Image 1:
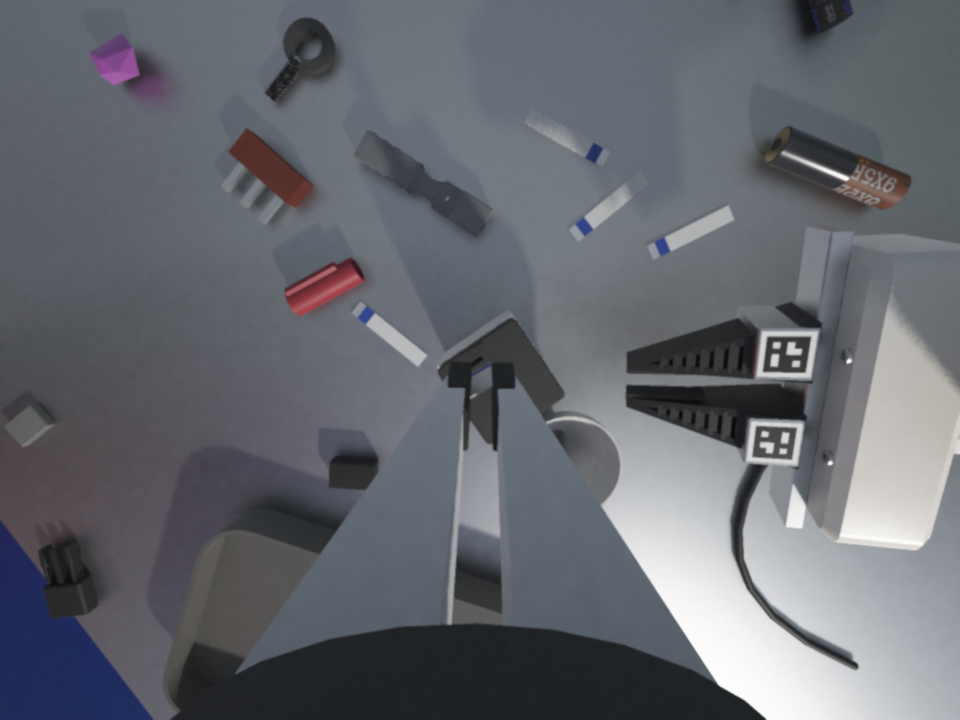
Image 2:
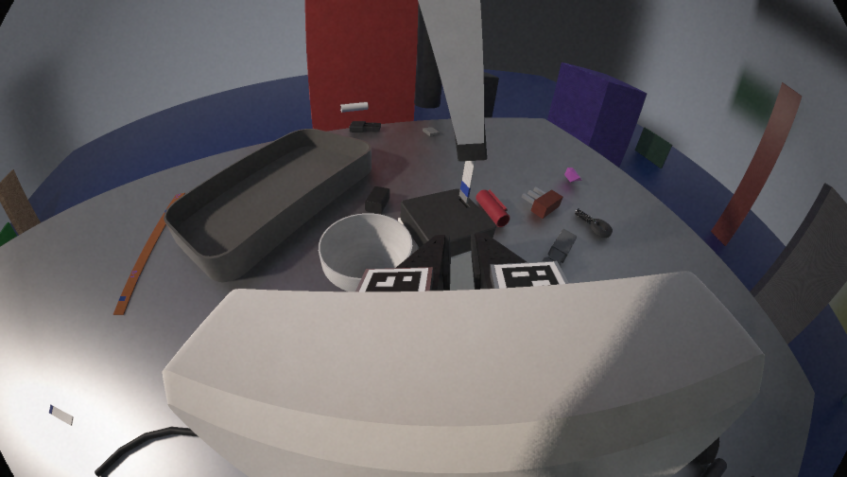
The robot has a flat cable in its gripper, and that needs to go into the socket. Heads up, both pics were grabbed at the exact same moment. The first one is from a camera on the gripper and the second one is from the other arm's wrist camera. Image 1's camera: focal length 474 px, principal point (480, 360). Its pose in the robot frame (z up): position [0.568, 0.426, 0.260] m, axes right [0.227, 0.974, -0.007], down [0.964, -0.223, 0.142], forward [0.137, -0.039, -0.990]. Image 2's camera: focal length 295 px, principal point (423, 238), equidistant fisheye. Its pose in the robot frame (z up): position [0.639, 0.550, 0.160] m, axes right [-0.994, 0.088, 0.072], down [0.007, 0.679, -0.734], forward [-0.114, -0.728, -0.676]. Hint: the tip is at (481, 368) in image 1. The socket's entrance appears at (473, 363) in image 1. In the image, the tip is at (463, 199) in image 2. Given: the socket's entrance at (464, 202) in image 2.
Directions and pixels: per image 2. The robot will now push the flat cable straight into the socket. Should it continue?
Not yet. Turn the flat cable 3.9° anticlockwise, as seen from its back end. Move the flat cable 0.8 mm to the right and 3.8 mm further from the camera. Then slide it straight in.
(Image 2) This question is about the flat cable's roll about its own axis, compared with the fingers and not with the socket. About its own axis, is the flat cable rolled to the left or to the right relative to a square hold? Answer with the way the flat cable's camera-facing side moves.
right
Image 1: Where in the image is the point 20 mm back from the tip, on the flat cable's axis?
(481, 376)
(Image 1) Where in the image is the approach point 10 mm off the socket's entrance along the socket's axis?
(472, 367)
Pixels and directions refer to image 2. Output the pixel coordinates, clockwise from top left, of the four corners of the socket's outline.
(458, 198), (461, 198), (469, 206), (466, 207)
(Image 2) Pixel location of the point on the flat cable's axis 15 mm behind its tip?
(467, 176)
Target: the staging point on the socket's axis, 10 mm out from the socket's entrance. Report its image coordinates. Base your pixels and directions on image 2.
(466, 188)
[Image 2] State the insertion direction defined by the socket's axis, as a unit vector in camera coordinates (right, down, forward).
[-0.07, 0.73, 0.68]
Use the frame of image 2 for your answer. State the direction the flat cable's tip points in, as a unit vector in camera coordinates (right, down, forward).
[-0.07, 0.73, 0.68]
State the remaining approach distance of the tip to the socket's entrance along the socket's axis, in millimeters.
5.0 mm
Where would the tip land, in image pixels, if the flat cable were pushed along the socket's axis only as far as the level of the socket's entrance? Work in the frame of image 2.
(462, 206)
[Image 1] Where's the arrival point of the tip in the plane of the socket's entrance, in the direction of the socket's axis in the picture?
(481, 366)
